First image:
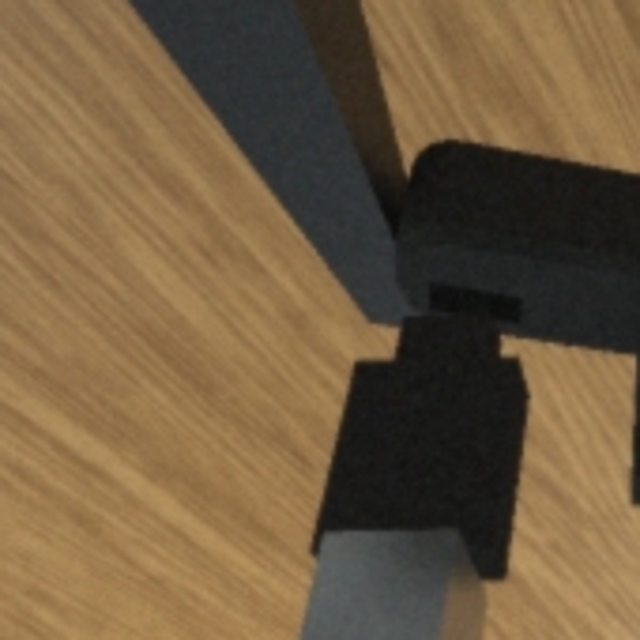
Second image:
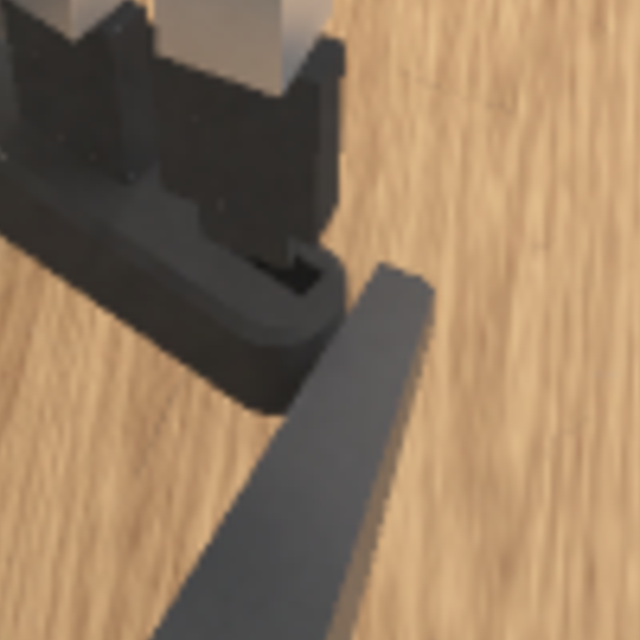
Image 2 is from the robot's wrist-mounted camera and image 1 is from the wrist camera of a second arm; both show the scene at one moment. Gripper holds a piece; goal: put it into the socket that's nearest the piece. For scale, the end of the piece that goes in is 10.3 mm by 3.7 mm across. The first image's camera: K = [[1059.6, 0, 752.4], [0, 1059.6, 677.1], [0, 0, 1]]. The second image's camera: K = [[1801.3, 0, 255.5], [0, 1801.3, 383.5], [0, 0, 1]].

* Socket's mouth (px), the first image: [474, 303]
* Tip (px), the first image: [453, 327]
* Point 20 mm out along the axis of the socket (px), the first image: [455, 432]
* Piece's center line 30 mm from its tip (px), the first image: [413, 545]
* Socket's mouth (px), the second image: [275, 260]
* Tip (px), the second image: [251, 242]
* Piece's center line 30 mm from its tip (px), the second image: [246, 51]
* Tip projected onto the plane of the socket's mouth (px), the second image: [252, 296]
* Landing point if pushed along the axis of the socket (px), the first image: [463, 265]
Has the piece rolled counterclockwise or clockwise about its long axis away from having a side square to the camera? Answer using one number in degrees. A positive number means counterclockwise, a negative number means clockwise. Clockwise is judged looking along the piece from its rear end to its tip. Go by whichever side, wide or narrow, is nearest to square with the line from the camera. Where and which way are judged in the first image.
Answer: 23.0
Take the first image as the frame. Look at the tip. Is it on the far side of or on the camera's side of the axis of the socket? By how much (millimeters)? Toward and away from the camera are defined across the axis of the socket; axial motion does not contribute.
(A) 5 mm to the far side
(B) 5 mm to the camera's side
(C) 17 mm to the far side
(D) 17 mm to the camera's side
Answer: B
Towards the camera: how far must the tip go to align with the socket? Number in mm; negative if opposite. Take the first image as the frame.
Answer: -5
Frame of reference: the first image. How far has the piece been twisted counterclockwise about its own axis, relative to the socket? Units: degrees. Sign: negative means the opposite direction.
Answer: 14.8
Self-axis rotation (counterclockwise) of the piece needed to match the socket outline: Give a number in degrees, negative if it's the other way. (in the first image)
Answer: -14.8
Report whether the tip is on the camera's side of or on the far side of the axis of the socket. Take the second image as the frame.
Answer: Camera's side
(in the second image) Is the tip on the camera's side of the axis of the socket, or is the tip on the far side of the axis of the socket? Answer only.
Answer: Camera's side
